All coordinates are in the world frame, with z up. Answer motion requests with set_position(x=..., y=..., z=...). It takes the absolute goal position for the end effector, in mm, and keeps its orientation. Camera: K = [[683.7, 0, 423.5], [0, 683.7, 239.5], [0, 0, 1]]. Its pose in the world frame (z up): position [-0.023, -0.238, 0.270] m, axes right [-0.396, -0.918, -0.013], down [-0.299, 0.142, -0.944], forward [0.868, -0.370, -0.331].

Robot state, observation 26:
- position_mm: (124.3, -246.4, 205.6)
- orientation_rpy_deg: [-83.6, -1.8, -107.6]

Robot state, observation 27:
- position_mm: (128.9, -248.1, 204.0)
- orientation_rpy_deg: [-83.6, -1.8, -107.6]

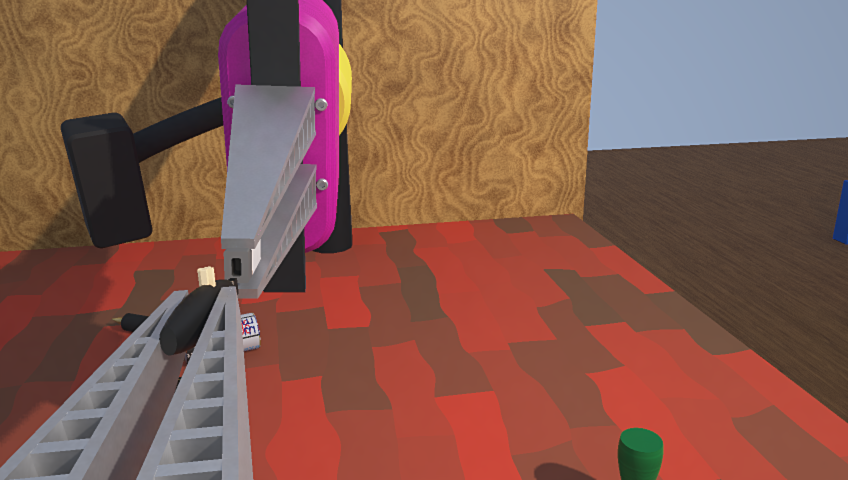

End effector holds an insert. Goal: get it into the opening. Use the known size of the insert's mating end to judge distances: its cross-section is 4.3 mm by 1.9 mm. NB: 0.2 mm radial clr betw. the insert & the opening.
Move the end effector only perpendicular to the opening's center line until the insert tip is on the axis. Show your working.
Now at (128.9, -248.1, 204.0)
Move by (0.4, 0.0, 3.4)
x: 128.9 + 0.4 = 129.3
y: -248.1 + 0.0 = -248.1
z: 204.0 + 3.4 = 207.4
Answer: set_position(x=129.3, y=-248.1, z=207.4)
